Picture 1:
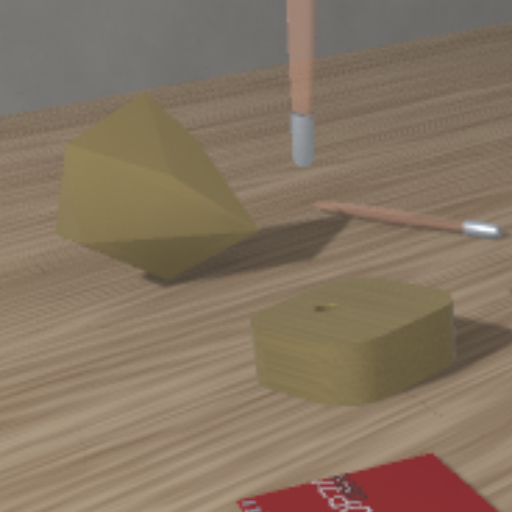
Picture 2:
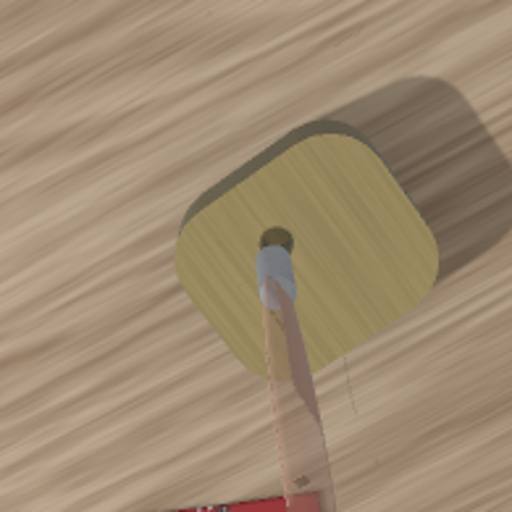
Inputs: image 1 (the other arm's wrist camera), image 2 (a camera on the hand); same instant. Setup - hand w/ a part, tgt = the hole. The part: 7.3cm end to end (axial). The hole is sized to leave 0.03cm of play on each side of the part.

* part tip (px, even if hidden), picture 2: (272, 255)
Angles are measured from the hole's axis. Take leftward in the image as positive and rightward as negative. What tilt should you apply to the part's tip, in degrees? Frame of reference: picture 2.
-3°
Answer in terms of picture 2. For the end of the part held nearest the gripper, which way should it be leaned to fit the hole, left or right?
left
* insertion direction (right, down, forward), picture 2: [-0.02, -0.21, 0.98]
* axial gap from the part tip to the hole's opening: 29.4 mm
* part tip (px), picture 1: (303, 165)
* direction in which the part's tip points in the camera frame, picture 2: [-0.08, -0.37, 0.93]
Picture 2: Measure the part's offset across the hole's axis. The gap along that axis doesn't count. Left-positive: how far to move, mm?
-1.1 mm
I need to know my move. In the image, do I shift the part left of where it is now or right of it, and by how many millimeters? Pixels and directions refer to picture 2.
Right of it, 1.1 mm
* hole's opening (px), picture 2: (277, 243)
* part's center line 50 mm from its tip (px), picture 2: (307, 479)
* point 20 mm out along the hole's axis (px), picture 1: (318, 215)
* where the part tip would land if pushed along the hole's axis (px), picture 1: (315, 298)
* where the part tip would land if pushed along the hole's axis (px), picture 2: (270, 202)
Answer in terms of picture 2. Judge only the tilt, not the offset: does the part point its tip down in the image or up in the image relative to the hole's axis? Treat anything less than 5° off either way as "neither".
up
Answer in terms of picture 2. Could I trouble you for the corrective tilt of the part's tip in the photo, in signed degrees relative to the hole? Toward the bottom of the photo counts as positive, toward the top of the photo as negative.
+9°
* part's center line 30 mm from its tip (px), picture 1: (301, 21)
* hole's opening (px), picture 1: (326, 307)
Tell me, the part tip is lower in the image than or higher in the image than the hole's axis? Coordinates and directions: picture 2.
higher
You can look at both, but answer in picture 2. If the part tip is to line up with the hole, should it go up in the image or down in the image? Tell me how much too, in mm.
down, 6.8 mm
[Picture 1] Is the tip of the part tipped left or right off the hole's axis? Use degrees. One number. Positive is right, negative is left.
-5
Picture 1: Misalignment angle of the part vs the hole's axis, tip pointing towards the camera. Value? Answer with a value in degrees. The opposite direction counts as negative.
-9
